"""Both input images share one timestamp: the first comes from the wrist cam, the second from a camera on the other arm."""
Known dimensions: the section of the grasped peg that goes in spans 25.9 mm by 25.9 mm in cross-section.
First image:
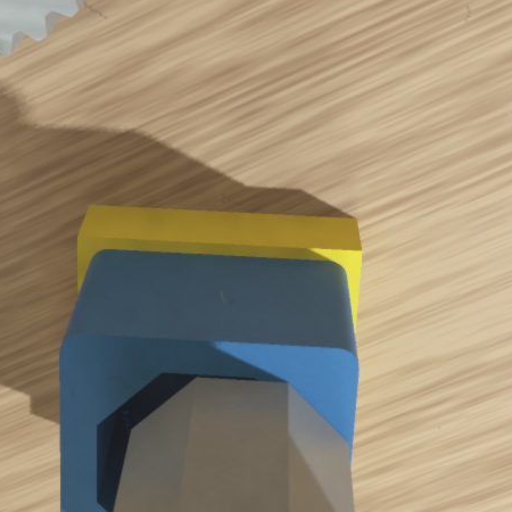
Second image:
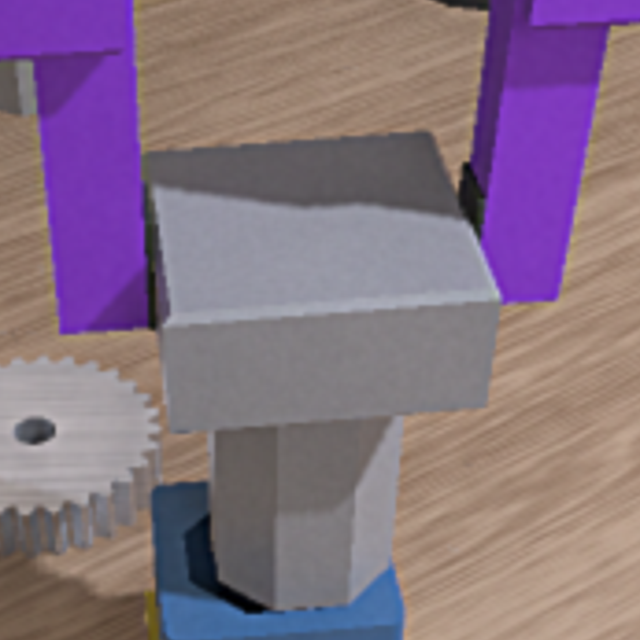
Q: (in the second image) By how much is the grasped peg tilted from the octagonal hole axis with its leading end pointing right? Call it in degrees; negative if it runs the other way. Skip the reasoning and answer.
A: 0
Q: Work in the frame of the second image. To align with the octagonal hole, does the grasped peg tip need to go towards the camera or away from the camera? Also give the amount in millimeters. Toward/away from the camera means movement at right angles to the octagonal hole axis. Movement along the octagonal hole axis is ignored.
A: Towards, 0.5 mm
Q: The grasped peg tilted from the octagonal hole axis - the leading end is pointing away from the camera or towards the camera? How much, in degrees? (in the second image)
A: 0°
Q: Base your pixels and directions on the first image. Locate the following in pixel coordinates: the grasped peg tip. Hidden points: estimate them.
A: [237, 474]
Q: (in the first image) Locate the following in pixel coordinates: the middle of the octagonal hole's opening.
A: [204, 470]
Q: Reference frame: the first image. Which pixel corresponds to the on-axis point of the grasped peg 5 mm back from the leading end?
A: [236, 499]
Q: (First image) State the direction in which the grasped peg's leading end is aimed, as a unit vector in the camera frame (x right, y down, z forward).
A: [0.07, -0.34, 0.94]
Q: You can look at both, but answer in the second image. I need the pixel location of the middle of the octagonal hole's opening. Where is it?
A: [272, 550]
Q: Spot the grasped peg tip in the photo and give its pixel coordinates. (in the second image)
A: [299, 547]
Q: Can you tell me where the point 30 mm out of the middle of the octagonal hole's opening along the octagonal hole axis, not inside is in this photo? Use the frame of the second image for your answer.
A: [275, 390]
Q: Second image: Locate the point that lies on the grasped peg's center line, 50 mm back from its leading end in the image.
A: [307, 258]
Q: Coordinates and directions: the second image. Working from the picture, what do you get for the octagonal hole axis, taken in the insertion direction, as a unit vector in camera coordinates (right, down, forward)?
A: [0.02, 0.67, 0.74]
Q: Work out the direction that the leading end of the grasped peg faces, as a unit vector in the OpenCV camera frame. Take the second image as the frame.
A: [0.03, 0.67, 0.74]
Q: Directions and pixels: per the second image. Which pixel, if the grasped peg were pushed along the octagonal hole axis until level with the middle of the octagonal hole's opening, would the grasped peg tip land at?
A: [299, 549]
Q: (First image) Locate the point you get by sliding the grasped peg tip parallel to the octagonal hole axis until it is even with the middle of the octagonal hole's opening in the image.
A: [237, 473]
